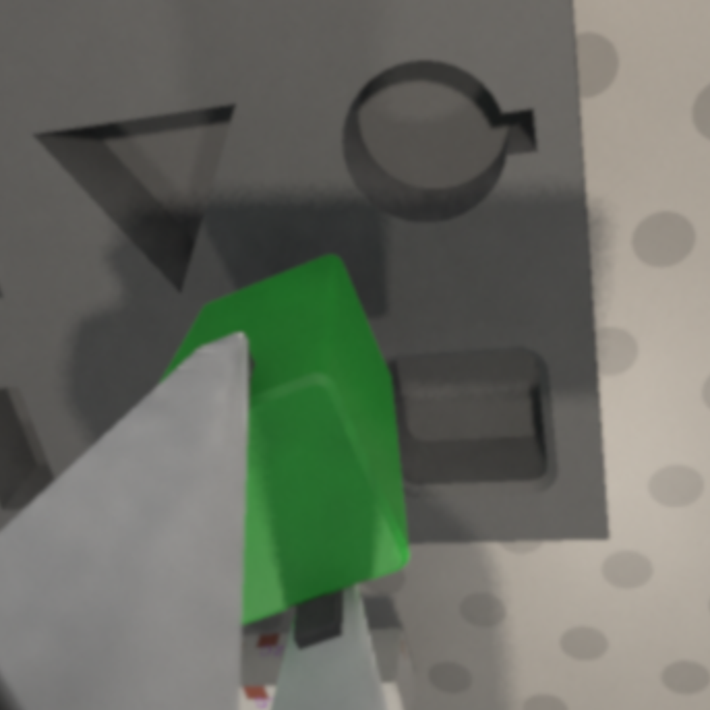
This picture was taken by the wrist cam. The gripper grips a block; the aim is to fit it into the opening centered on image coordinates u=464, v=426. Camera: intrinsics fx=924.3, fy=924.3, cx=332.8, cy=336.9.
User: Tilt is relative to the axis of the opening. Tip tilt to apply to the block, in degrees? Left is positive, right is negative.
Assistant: -7°
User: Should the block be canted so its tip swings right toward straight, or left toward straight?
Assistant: Right
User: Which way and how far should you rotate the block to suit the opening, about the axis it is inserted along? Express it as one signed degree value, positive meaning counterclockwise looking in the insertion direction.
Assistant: -13°
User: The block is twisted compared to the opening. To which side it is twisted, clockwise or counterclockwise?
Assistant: Counterclockwise
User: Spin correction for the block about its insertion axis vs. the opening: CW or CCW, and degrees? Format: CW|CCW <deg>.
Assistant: CW 13
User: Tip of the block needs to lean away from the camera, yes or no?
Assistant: No
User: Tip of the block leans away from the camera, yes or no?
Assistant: Yes
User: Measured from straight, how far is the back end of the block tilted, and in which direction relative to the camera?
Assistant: 12°, toward the camera
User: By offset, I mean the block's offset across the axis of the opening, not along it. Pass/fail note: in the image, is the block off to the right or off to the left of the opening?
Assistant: Off to the left
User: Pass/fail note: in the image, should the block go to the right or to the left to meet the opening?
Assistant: To the right
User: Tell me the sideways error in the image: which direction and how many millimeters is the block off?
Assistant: Left, 36 mm
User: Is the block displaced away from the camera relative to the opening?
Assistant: No
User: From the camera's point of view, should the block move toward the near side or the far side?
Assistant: Toward the far side.
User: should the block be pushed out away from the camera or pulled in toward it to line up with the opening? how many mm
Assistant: pushed out away from the camera, 16 mm
